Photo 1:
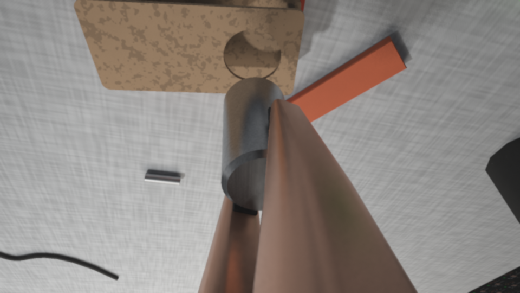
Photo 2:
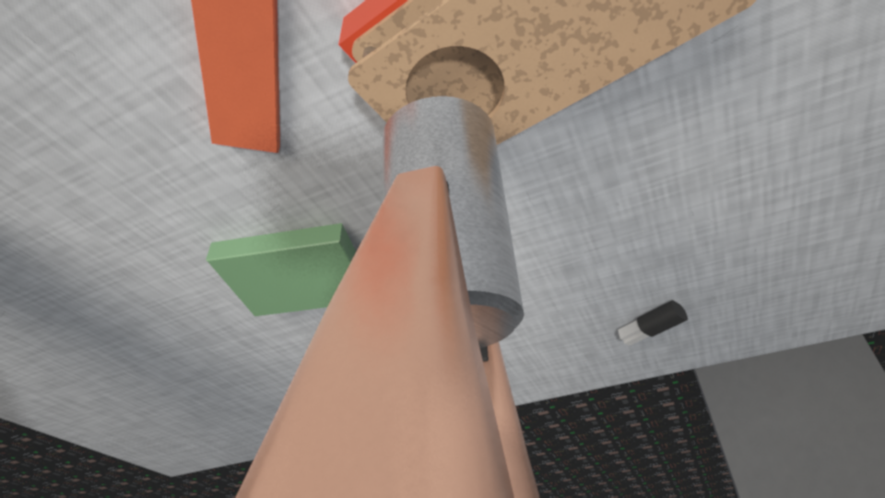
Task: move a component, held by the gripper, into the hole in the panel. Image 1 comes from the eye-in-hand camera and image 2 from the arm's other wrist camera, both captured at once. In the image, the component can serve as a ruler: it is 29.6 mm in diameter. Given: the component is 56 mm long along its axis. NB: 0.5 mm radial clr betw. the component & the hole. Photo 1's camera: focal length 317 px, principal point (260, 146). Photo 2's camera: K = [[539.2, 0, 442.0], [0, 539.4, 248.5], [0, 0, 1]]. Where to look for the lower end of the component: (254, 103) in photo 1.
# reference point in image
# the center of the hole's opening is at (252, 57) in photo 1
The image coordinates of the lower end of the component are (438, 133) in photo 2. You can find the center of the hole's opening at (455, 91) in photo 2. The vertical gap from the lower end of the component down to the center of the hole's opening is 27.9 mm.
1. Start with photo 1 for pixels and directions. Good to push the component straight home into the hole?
No. Tilt the component's back end 3 degrees to the left and 8 degrees further from the camera, pivoting on its tip. Shift the component 0.5 mm to the left and 8.5 mm nearer to the camera. Then push it straight in.
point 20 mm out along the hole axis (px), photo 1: (252, 79)
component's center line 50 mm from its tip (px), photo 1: (262, 173)
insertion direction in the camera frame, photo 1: [-0.02, -0.72, 0.69]
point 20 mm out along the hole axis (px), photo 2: (457, 133)
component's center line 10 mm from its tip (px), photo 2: (440, 162)
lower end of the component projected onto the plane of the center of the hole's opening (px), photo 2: (436, 73)
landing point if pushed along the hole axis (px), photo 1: (253, 71)
